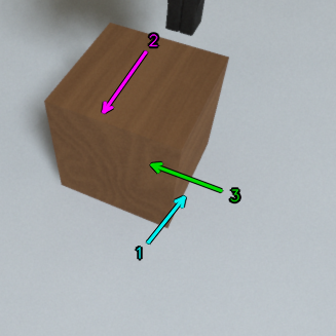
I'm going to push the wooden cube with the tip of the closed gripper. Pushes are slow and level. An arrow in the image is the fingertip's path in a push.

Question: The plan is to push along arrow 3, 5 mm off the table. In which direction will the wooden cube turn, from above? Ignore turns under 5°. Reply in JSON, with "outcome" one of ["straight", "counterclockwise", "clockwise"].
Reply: {"outcome": "straight"}
